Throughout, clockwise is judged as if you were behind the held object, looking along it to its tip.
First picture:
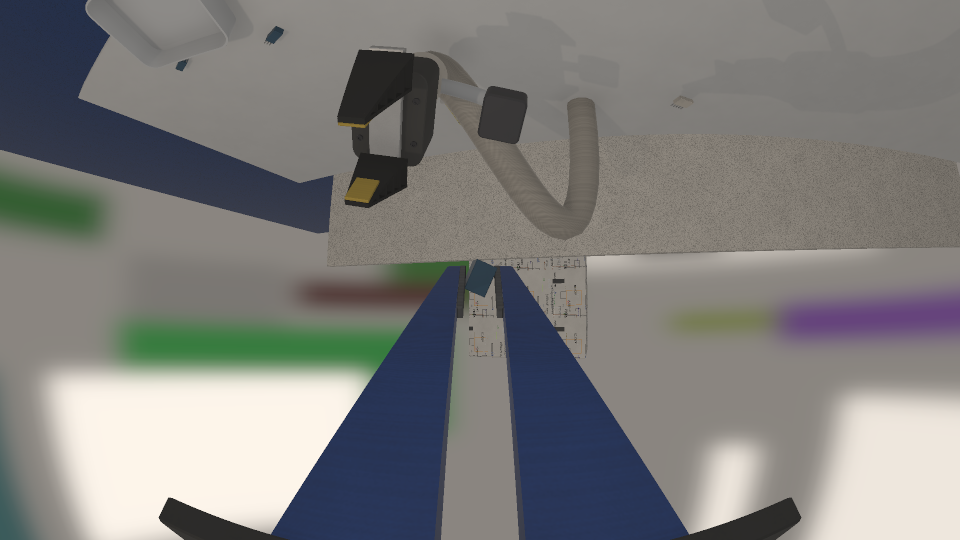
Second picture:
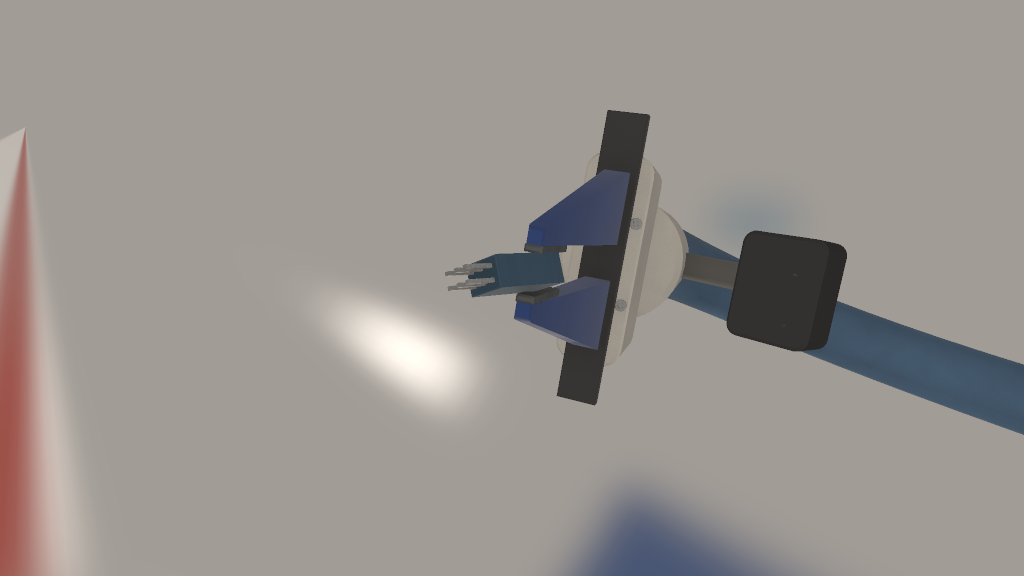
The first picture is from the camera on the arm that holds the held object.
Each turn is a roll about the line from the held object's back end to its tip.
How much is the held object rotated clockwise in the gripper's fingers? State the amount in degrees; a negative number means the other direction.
24
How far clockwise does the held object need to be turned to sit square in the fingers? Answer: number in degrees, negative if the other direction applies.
-24
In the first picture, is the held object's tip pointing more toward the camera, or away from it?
away
